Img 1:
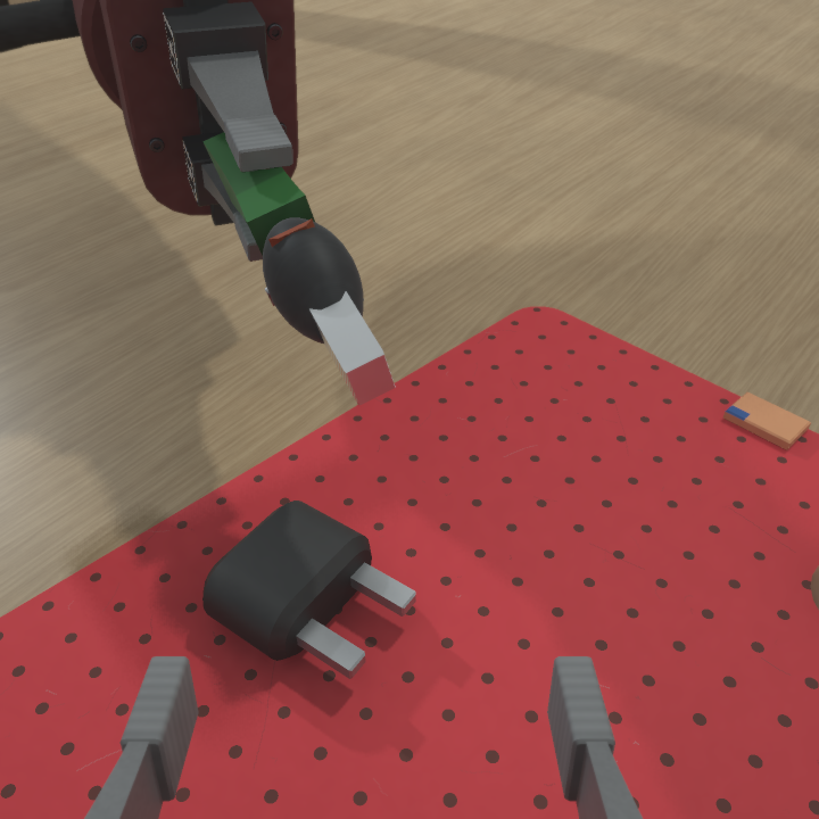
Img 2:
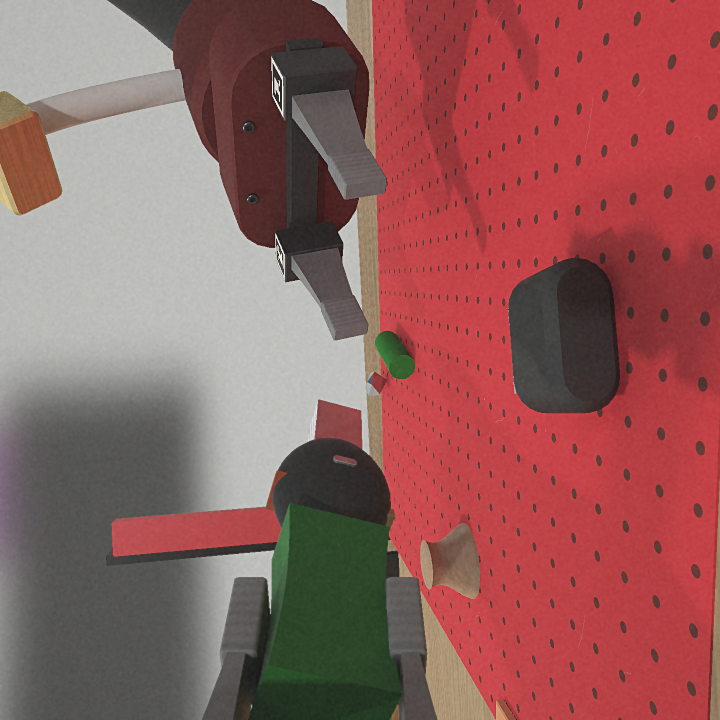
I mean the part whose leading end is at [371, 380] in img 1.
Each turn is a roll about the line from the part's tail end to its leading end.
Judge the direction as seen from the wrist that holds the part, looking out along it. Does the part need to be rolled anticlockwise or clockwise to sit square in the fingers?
Anticlockwise
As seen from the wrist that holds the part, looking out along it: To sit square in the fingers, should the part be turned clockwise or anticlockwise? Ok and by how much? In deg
17° anticlockwise
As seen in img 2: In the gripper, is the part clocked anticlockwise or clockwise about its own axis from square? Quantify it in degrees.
17° clockwise
